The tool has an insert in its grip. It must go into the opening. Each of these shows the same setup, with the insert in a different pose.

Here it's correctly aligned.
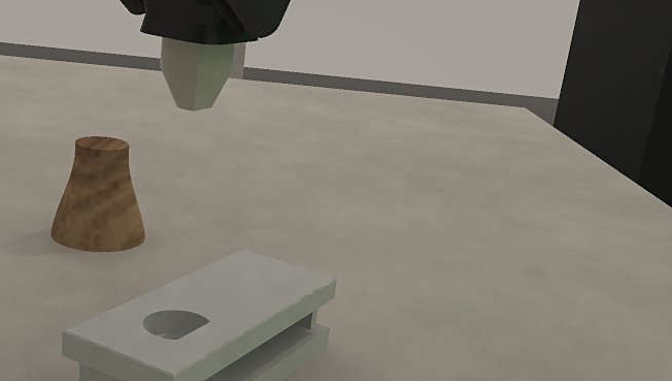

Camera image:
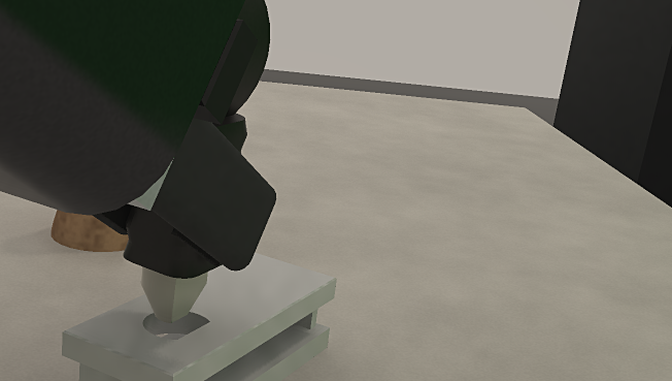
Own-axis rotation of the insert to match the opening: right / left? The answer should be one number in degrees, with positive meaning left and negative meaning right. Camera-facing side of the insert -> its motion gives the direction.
0
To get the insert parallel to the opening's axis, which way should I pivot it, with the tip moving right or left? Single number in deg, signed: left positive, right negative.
-2
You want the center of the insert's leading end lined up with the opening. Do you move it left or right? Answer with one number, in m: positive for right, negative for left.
0.0015
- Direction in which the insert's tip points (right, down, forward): [-0.14, 0.92, 0.35]

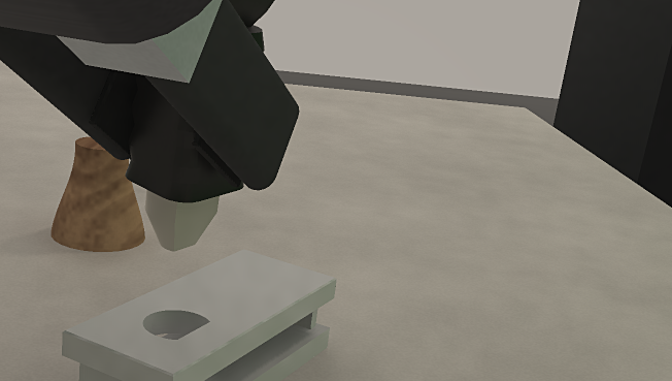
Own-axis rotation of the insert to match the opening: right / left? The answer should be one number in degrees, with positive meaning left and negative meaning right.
-9
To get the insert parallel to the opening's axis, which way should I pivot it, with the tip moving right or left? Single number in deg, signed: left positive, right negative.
-2
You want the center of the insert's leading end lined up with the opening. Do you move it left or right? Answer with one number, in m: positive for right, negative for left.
0.0014
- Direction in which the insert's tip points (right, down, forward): [-0.16, 0.90, 0.42]
